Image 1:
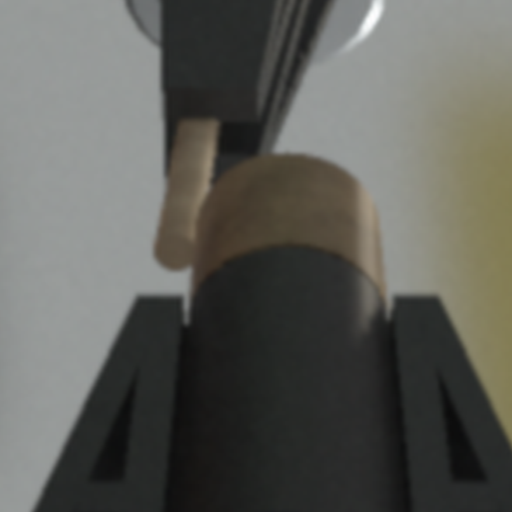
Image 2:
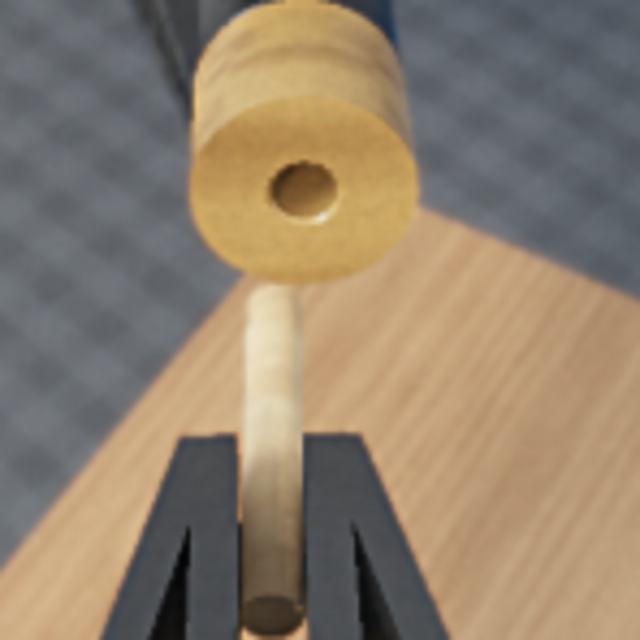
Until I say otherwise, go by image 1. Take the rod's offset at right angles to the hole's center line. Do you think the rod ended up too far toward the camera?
No
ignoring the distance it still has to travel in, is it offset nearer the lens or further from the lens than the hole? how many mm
further from the lens, 3.0 mm
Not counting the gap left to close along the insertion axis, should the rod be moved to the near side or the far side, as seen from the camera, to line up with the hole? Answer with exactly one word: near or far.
near
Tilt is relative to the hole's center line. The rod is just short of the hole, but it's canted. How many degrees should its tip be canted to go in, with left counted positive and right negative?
-2°
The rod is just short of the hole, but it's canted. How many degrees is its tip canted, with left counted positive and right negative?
+2°
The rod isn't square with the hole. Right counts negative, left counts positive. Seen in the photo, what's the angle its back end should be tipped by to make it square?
2°
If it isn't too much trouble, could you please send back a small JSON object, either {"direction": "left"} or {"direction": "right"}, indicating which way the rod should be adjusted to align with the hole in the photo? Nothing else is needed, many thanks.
{"direction": "right"}
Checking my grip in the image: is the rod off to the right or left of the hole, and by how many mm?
Left, 10.5 mm
